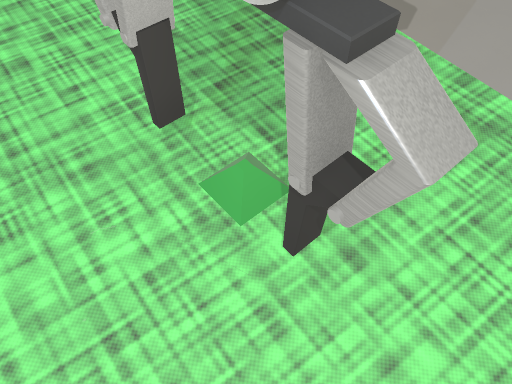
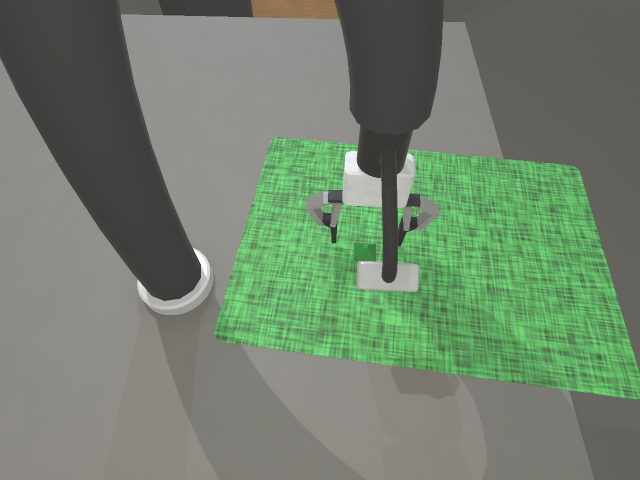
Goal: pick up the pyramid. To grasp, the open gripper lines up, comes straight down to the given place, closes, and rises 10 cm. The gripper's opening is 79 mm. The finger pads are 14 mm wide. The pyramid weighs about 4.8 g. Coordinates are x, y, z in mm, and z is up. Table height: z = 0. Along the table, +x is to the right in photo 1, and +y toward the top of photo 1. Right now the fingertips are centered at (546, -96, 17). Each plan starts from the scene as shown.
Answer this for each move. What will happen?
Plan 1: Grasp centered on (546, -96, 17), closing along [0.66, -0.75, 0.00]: The fingers miss it, and close on air.
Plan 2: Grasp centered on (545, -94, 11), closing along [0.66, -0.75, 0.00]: It slips out of the fingers as they lift.
